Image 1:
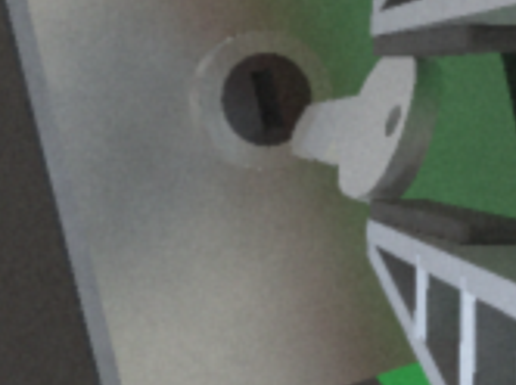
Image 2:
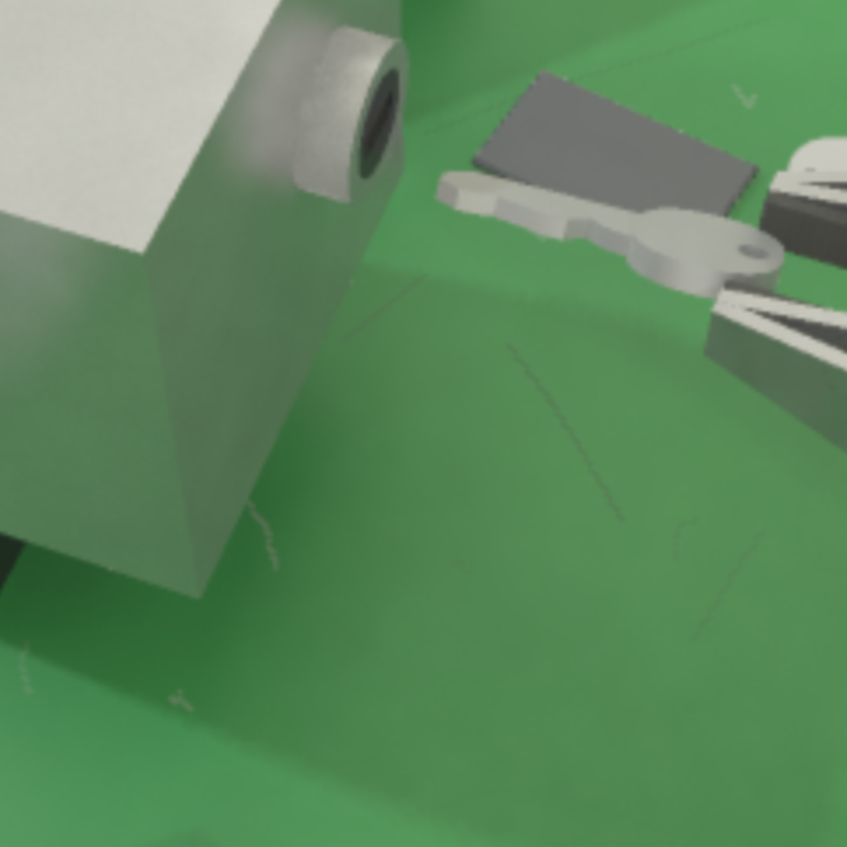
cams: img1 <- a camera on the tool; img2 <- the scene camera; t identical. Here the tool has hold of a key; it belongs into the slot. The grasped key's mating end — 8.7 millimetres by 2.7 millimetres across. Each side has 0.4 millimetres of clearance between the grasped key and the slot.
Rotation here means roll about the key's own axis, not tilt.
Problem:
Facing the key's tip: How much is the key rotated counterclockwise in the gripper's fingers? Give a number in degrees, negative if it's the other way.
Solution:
18
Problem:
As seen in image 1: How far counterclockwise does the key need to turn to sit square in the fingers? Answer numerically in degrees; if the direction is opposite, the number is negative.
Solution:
18
